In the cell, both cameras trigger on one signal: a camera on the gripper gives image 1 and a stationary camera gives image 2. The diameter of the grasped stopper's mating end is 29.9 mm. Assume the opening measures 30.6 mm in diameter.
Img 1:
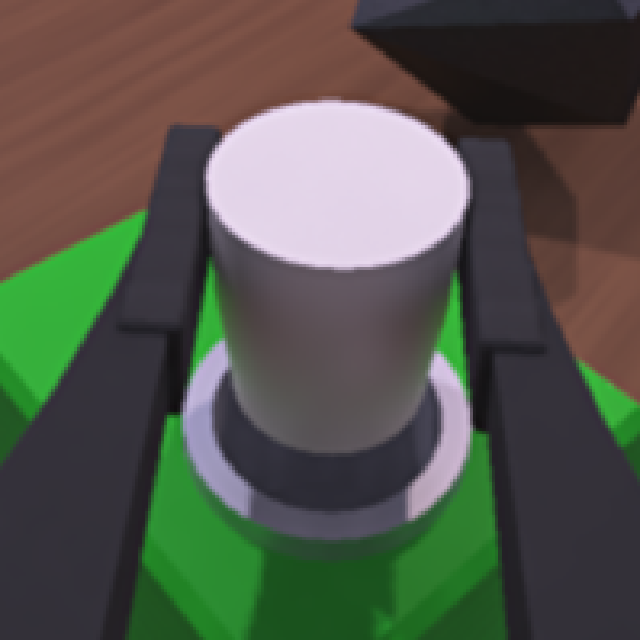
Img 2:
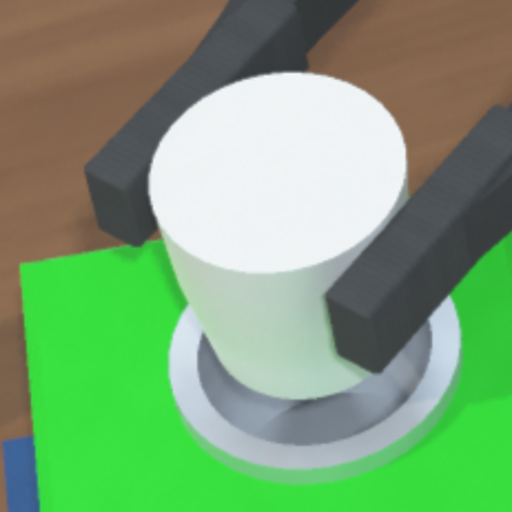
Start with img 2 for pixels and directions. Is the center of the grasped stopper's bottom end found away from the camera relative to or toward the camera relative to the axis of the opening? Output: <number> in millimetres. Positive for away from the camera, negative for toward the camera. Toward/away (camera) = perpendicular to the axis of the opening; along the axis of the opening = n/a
0.0

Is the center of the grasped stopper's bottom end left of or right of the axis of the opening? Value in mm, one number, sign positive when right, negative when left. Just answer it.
0.0
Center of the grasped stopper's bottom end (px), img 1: (328, 373)
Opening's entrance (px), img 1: (327, 409)
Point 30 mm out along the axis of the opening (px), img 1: (334, 225)
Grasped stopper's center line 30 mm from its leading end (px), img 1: (336, 184)
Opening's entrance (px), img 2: (314, 348)
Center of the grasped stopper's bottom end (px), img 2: (308, 320)
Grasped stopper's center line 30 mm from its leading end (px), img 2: (279, 176)
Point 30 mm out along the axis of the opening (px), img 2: (285, 207)
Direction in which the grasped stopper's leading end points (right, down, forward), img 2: [0.01, 0.68, 0.73]
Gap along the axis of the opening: 6.2 mm
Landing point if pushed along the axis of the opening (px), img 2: (314, 348)
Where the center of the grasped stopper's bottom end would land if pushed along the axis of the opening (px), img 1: (327, 409)
